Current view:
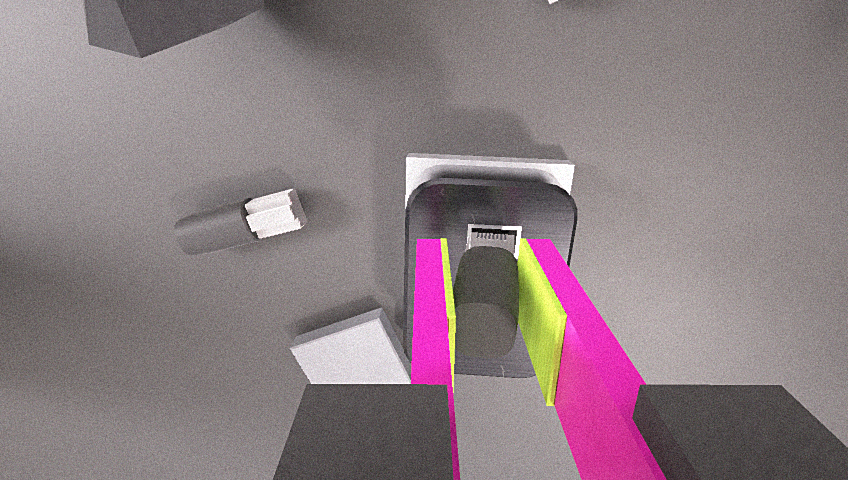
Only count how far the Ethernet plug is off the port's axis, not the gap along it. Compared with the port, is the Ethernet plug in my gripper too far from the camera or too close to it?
It's too close to the camera.
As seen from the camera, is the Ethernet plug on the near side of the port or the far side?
near
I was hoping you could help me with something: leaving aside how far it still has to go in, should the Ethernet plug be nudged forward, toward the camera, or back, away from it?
back
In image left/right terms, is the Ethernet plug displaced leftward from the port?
Yes
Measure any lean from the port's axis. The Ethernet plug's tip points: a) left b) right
b
